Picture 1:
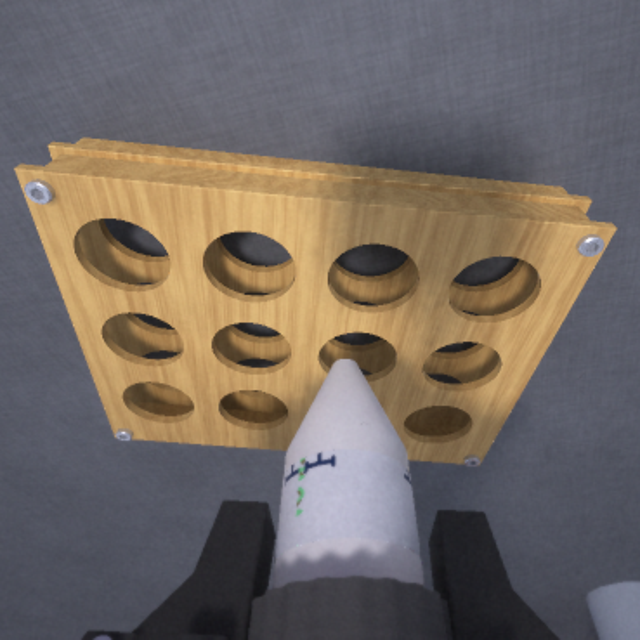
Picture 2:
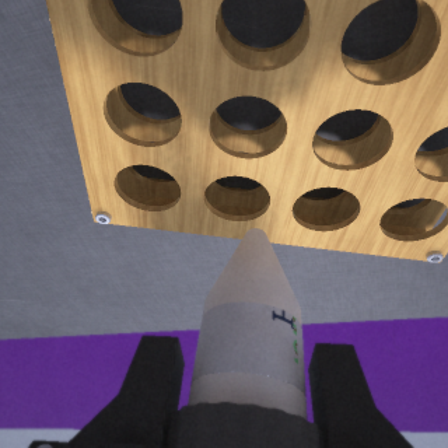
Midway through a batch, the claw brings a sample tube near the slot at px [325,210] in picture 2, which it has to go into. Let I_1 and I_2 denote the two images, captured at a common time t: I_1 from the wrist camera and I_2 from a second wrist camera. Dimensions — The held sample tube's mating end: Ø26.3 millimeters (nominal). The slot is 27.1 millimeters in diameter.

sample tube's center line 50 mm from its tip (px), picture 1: (349, 622)
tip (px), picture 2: (256, 234)
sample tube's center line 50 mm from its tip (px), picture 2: (245, 438)

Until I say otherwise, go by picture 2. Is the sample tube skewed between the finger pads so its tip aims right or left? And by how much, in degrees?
right, 3°
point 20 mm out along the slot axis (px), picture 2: (334, 255)
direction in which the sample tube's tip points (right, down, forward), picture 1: [-0.01, -0.56, 0.83]

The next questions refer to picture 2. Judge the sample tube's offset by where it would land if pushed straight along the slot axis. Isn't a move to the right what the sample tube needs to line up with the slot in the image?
Yes

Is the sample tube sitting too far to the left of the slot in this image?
Yes
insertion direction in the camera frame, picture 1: [0.02, -0.57, 0.82]
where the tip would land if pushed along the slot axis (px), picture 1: (346, 304)

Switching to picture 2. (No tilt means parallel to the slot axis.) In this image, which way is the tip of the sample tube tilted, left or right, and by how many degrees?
Right, 2 degrees

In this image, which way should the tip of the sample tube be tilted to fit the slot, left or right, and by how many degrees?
Left, 2 degrees
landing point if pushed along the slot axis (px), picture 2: (257, 183)
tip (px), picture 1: (345, 366)
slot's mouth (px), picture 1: (249, 269)
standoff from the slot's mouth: 22.8 mm

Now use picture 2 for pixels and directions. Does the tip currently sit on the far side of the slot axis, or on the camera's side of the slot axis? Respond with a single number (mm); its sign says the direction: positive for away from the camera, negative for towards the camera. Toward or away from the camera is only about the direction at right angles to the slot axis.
-17.7

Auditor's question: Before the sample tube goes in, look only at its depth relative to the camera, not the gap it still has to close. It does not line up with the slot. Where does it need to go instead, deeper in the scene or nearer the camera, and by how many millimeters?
Deeper in the scene, 17.7 mm
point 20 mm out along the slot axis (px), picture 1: (233, 321)

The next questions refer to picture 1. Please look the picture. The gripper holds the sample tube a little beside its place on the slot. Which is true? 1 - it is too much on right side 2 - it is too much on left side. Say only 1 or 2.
1

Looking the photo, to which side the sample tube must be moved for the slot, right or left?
Left
